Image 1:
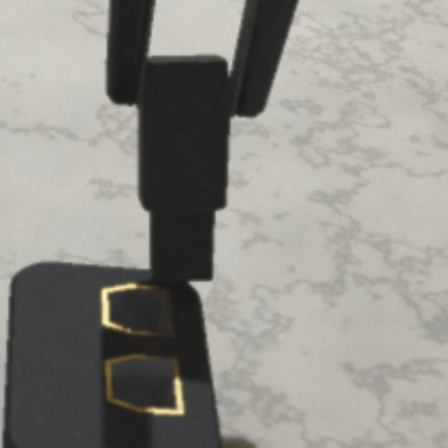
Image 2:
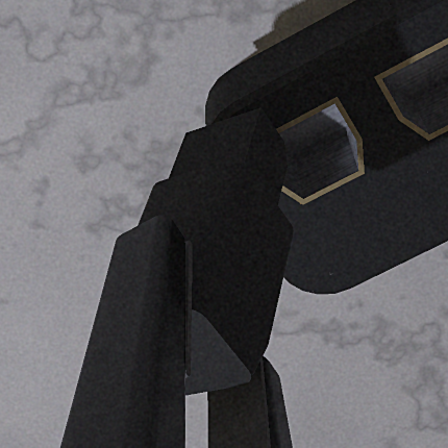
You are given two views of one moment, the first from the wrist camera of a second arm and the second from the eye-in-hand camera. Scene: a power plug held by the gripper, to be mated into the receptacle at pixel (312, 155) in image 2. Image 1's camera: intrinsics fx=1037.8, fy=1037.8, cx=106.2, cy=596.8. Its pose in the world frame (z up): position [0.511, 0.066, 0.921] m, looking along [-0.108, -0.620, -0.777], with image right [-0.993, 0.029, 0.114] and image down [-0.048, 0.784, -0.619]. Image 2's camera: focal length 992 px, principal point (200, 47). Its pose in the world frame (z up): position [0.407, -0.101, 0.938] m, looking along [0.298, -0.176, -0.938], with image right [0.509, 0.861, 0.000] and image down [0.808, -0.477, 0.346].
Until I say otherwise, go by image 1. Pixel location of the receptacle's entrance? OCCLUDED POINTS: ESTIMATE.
(137, 309)
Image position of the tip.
(180, 273)
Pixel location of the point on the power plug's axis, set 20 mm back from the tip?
(181, 177)
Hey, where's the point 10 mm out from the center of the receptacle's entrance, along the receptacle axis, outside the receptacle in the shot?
(144, 270)
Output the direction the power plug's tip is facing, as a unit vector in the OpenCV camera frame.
[0.02, 0.85, 0.52]
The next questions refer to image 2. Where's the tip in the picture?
(242, 146)
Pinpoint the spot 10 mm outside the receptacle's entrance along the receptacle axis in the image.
(319, 182)
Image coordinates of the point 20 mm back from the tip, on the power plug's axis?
(215, 233)
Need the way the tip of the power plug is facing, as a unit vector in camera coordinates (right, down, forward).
[0.24, -0.58, 0.78]
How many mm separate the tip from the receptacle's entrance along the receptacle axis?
4.0 mm
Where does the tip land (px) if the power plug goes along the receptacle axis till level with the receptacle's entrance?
(241, 136)
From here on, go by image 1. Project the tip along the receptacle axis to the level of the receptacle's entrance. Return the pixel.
(176, 288)
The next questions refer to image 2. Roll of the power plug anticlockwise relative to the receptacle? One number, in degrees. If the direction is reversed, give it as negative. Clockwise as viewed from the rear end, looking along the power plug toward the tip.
0
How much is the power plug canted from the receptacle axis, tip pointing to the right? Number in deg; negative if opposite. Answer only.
16
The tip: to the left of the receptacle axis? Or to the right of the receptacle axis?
Left
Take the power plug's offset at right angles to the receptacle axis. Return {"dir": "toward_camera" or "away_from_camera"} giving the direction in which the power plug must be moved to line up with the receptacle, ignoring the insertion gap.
{"dir": "away_from_camera"}
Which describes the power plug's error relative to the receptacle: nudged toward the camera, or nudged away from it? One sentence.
It's nudged toward the camera.
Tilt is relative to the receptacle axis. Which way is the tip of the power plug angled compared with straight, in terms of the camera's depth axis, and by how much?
Toward the camera, 14°
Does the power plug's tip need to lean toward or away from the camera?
It needs to lean away from the camera.
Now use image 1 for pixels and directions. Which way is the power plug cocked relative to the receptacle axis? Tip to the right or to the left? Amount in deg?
10° right
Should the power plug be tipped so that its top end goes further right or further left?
right
